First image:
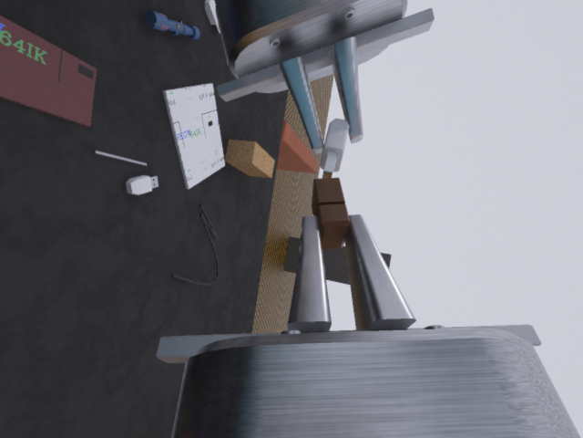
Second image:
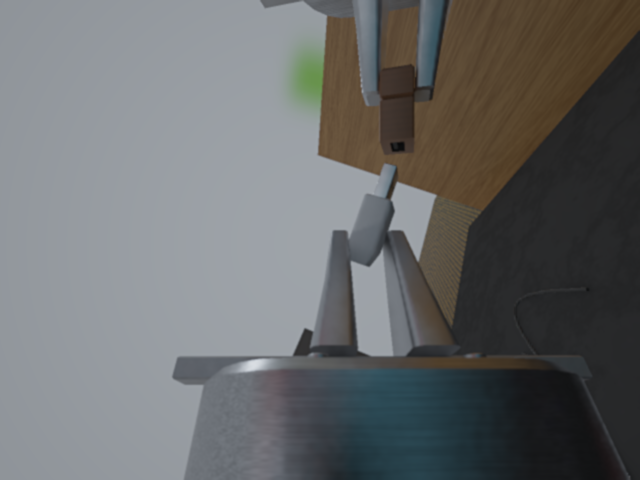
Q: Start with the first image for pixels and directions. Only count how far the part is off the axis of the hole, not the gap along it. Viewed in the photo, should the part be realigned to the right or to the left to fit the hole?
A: Left
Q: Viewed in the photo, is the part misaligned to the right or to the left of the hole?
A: Right
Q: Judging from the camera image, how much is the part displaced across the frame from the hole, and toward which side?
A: 2.0 mm toward the right
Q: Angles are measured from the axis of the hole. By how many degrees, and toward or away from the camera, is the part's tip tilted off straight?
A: 4 degrees, away from the camera.
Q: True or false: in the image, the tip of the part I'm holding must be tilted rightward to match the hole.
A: True
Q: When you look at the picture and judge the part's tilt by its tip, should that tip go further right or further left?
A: The tip should go further right.
